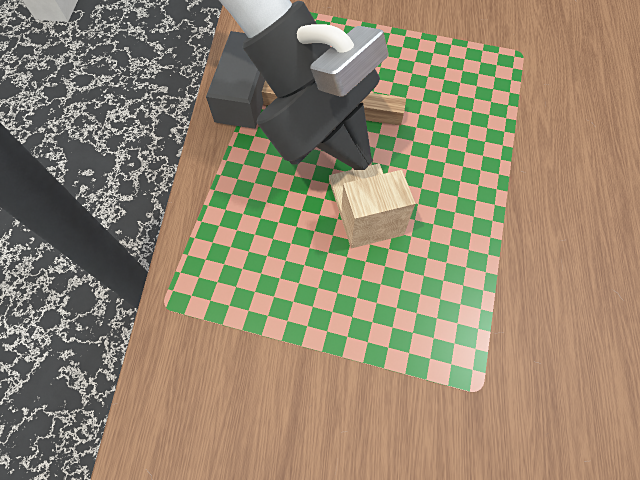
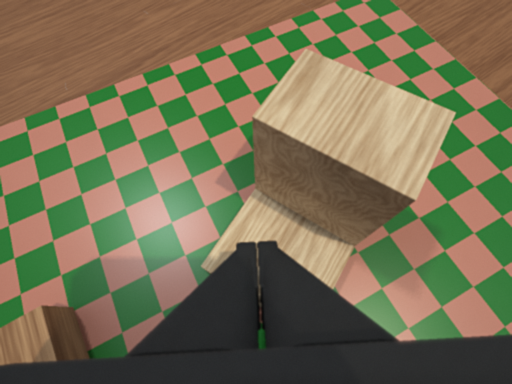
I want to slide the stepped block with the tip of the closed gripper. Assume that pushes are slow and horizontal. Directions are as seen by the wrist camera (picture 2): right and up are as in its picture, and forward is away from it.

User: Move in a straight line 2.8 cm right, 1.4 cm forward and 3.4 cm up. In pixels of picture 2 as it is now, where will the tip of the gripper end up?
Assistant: (321, 176)

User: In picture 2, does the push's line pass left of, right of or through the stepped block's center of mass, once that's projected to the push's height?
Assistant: Through it

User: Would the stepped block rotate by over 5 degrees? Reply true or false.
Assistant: false

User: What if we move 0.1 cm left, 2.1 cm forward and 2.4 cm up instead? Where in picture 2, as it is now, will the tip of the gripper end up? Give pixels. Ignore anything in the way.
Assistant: (255, 197)

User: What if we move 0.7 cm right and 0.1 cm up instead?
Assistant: (275, 257)

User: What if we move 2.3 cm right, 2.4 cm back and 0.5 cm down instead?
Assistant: (332, 294)

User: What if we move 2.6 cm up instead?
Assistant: (258, 194)

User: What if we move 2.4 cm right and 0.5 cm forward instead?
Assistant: (317, 257)
